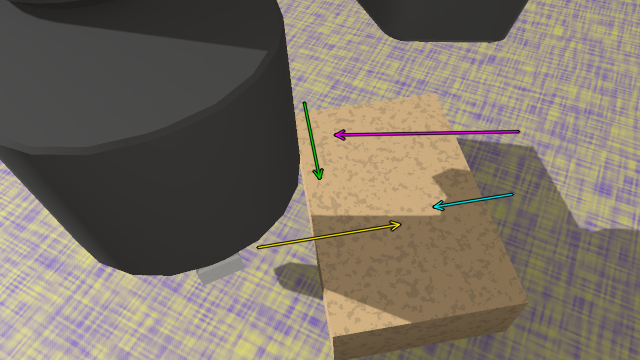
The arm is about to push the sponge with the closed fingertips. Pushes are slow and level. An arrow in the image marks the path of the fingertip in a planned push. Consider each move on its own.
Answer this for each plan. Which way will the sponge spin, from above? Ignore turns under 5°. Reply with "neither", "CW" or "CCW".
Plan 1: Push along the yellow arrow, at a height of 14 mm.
CCW
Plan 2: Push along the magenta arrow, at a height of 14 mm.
CCW
